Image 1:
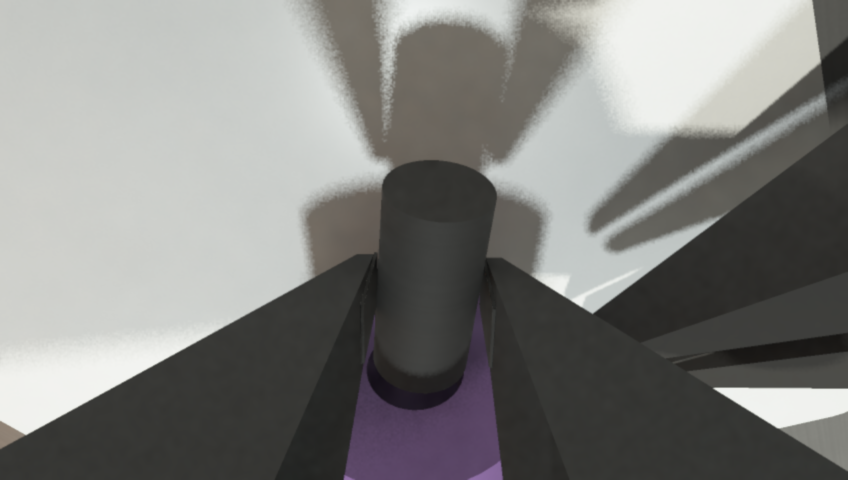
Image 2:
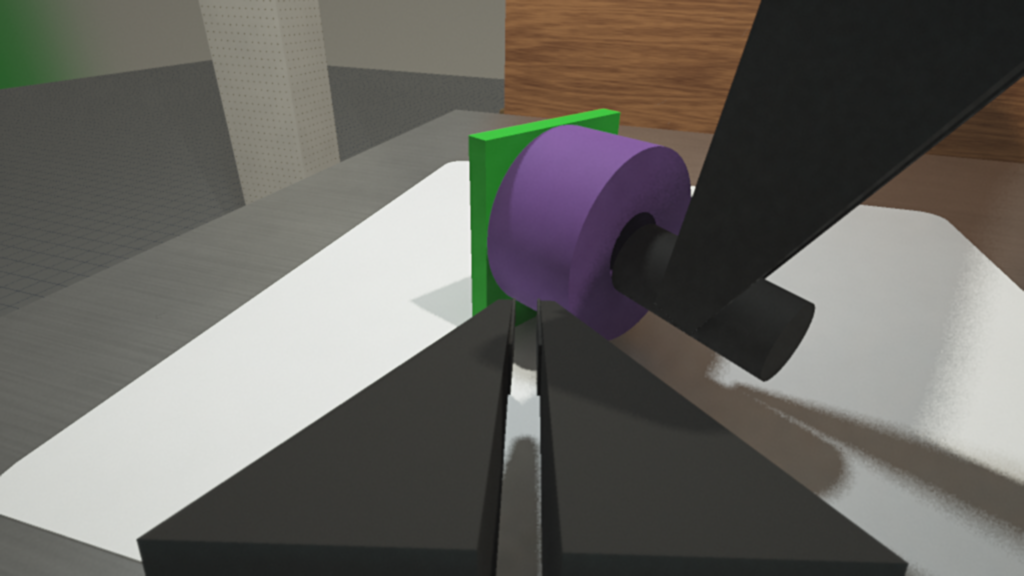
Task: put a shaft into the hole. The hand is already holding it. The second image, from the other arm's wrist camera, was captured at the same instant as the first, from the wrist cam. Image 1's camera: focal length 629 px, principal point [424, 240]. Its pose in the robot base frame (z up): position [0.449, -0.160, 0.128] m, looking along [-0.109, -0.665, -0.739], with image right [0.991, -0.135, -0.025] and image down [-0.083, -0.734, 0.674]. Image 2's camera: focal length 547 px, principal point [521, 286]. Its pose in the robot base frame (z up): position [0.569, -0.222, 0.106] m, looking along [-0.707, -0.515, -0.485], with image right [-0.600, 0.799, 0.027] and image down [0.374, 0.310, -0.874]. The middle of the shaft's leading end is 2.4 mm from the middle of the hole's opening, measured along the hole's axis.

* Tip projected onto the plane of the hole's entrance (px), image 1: [420, 361]
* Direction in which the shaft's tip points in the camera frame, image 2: [-0.65, -0.46, 0.61]
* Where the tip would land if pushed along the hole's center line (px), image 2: [631, 256]
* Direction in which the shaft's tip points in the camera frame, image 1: [-0.08, 0.80, 0.60]

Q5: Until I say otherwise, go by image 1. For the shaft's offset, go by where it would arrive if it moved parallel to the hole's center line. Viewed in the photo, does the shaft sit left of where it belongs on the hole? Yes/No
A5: No

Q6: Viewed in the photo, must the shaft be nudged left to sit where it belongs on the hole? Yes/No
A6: Yes
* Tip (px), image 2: [637, 258]
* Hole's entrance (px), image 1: [415, 367]
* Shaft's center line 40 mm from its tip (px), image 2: [759, 326]
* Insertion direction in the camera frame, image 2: [-0.70, -0.36, 0.61]
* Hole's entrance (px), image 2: [634, 249]
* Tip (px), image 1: [420, 355]

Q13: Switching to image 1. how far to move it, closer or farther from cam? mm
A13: closer, 2 mm

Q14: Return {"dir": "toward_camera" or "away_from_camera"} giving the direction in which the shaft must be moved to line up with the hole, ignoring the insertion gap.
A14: {"dir": "toward_camera"}

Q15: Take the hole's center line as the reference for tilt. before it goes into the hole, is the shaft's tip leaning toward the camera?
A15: yes

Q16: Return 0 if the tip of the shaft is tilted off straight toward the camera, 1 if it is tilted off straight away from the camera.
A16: 0
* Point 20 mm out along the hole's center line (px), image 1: [415, 313]

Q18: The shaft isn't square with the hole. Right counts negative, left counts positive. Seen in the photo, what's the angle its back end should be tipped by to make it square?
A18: 4°

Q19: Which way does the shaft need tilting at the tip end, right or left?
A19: Right
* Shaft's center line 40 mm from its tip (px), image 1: [435, 221]

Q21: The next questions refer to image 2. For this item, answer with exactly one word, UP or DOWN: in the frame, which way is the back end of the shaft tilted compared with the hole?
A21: DOWN
